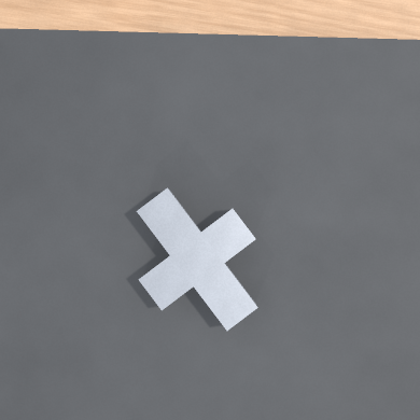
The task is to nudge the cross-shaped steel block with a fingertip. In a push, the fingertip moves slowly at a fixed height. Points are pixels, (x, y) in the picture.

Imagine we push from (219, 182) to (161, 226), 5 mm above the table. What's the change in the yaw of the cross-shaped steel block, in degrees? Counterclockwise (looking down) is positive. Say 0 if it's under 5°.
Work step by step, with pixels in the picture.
In the picture, it goes mostly left.
The center of mass is at (197, 258).
The push's line passes above the center of mass.
Pushing left, above the center of mass, turns it counterclockwise.
Answer: 30
